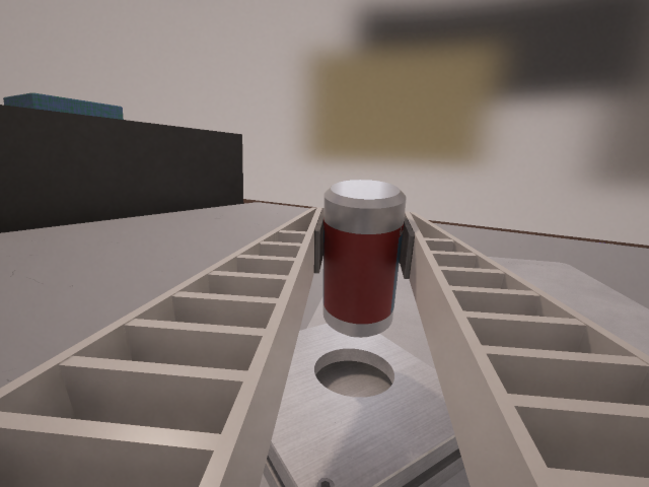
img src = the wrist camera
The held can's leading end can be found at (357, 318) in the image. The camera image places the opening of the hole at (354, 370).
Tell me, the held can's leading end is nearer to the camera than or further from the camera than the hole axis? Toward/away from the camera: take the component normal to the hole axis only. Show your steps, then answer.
Bottom at (357, 318), hole at (354, 370)
Gap along the axis ≈ 22.0 mm
Pushed straight in, it lands at (353, 372)
Its miss has a component of 2.7 px nearer to the camera
Scale that way ≈ 1.61 px/mm
Offset = 2.7 / 1.61 = 1.7 mm
Answer: Nearer
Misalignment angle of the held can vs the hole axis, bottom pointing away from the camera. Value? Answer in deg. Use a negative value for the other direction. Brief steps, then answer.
If it were straight, the held can would be seen about 64° from end-on
It's seen about 52° from end-on
Its upper end leans 64 - 52 = 12° nearer to the camera, so its bottom points further from the camera
Answer: 12
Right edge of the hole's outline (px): (394, 374)
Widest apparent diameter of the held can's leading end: 58 px
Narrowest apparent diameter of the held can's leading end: 36 px
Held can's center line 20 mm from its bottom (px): (360, 269)
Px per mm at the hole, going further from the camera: 1.6
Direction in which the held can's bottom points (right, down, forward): [-0.01, 0.91, 0.42]
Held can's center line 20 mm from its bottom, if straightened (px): (360, 264)
